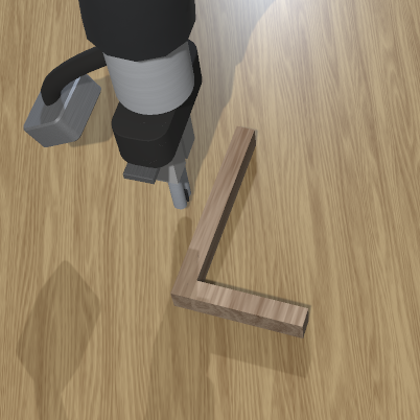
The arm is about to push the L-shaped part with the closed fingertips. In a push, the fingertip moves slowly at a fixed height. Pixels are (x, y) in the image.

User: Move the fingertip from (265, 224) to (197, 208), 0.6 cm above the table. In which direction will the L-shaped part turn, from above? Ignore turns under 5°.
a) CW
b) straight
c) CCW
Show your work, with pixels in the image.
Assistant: In the image, it goes mostly left.
The center of mass is at (227, 246).
The push's line passes above the center of mass.
Pushing left, above the center of mass, turns it counterclockwise.
Answer: c
